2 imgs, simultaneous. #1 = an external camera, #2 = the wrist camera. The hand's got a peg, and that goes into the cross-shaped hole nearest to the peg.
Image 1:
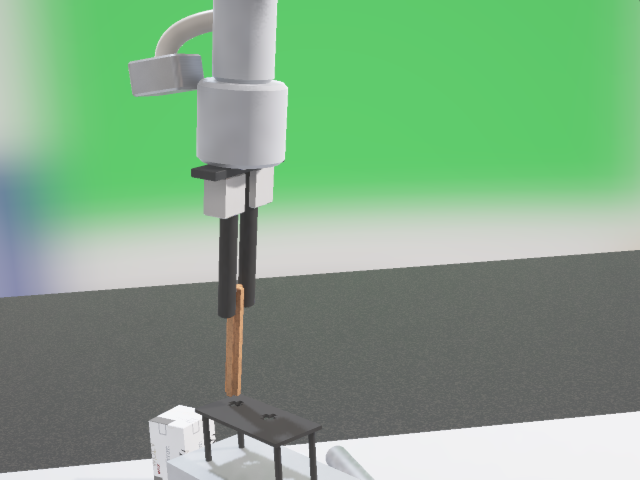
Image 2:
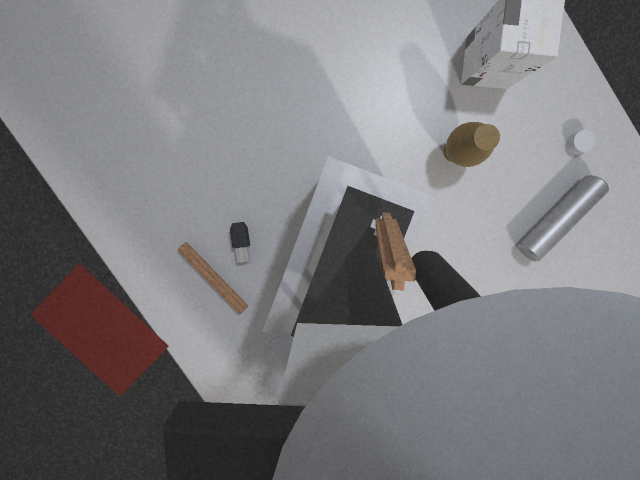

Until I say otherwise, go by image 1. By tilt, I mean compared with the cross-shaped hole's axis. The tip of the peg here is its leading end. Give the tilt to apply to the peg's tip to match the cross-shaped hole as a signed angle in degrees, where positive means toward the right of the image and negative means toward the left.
+5°
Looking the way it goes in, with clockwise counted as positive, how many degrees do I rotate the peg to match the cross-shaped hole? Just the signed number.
+20
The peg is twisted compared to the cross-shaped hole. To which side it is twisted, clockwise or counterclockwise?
Counterclockwise
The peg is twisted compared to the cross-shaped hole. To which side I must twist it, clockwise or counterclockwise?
Clockwise
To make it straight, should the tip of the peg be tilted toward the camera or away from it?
The tip should be tilted 12° toward the camera.
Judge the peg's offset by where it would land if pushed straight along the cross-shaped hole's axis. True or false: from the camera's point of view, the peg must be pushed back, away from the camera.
False
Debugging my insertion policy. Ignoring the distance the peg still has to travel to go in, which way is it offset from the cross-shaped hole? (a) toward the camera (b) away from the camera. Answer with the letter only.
b
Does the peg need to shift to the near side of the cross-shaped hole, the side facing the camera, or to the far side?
near
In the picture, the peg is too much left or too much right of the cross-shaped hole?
Too much left
